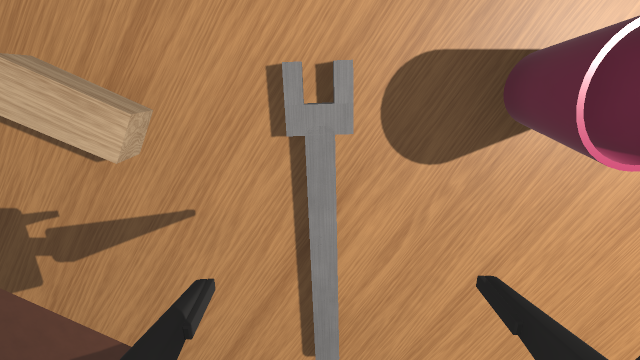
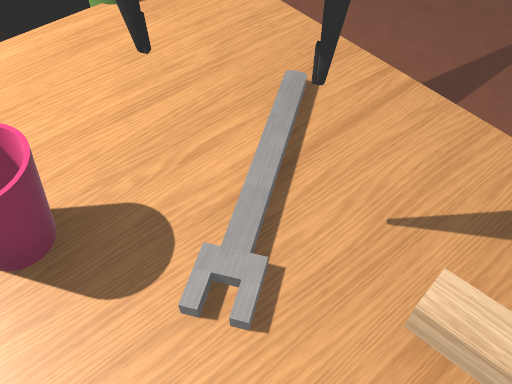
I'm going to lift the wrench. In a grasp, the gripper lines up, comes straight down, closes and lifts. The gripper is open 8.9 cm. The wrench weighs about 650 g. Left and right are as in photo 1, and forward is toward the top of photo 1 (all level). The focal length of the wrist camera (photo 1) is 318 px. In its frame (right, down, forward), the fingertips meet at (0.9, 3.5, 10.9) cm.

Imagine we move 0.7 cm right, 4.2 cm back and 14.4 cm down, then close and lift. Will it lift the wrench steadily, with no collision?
Yes.
